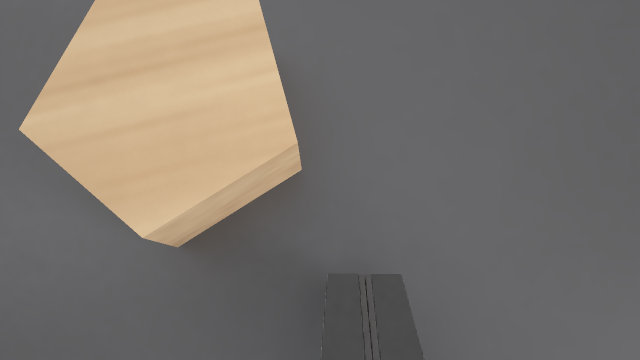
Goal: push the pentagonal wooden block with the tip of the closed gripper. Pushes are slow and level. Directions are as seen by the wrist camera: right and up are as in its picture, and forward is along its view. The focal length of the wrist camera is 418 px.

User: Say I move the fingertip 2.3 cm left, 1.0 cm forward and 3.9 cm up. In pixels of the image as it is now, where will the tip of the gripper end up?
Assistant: (267, 131)

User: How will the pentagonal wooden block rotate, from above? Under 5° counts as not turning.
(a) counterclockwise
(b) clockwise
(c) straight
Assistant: a

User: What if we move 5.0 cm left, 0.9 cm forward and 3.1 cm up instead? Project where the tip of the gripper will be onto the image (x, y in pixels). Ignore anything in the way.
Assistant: (161, 162)

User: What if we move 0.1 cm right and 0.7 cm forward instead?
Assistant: (361, 288)

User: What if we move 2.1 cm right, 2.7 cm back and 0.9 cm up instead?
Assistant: (502, 284)
